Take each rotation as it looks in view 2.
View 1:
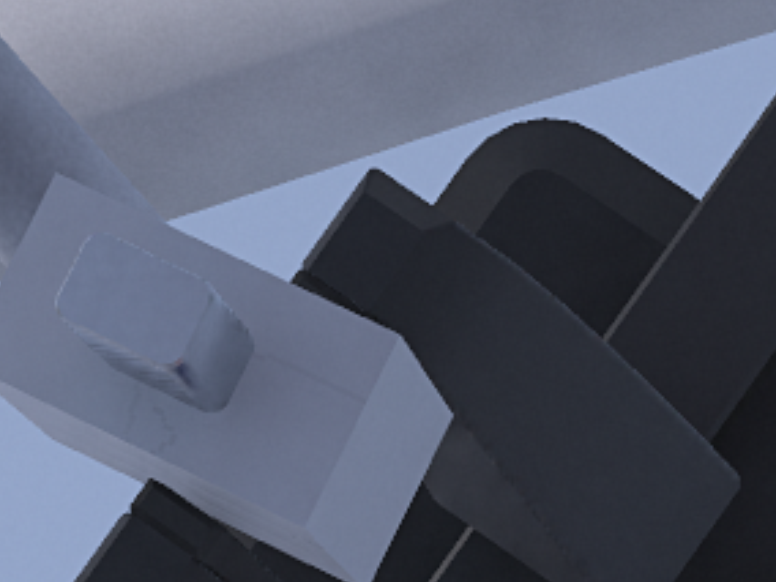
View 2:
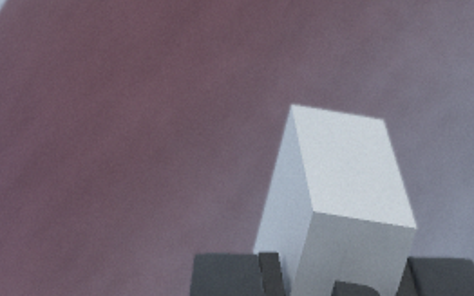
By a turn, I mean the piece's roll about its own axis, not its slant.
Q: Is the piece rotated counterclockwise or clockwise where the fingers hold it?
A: Clockwise
